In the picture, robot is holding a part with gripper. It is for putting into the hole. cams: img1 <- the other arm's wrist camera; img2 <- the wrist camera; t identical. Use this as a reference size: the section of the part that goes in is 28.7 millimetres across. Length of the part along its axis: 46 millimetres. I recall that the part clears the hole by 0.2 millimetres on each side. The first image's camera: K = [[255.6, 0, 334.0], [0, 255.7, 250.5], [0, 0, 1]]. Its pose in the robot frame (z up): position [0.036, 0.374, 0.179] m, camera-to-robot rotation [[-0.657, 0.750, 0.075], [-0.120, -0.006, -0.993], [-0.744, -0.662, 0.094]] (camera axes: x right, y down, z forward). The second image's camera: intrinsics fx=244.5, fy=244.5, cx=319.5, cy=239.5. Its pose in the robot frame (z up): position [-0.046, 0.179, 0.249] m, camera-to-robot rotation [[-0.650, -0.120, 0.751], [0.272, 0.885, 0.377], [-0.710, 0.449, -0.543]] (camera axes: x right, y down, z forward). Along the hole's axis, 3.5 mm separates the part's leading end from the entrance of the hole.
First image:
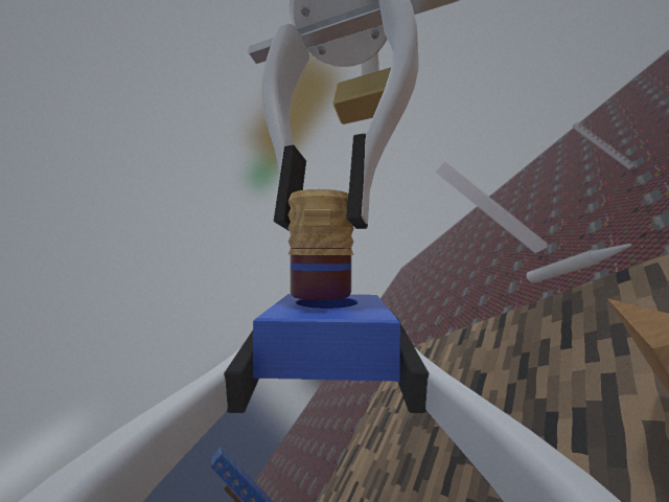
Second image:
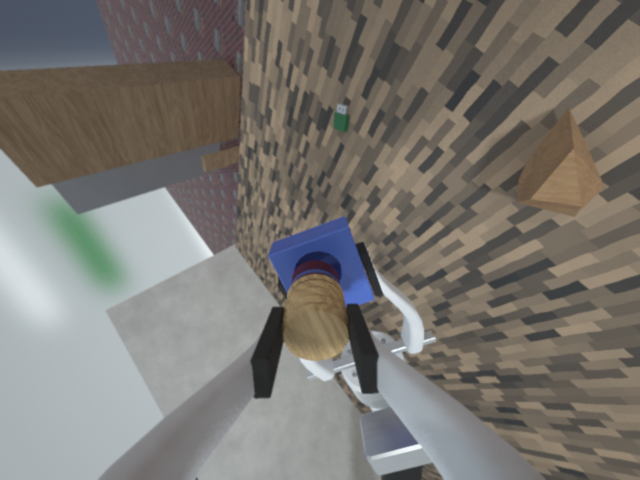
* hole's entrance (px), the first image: (326, 301)
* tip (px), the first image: (320, 294)
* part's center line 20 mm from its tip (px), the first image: (321, 252)
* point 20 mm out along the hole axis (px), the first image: (327, 259)
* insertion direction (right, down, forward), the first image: [-0.01, 1.00, -0.01]
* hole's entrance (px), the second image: (318, 273)
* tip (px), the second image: (315, 280)
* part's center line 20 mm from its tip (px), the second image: (315, 300)
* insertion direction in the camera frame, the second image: [-0.02, -0.39, 0.92]
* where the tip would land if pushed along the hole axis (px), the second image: (315, 277)
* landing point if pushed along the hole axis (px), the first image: (320, 302)
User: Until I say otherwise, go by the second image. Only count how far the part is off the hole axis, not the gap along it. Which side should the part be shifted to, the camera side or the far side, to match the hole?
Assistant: The camera side, 2.8 mm.
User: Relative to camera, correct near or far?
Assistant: Near
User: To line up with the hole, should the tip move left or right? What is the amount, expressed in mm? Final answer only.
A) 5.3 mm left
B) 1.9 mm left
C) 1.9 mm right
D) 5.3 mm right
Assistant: C
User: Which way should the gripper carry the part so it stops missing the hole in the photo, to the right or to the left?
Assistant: It should carry it to the right.
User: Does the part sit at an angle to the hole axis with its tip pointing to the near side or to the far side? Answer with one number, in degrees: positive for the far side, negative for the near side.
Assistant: 0
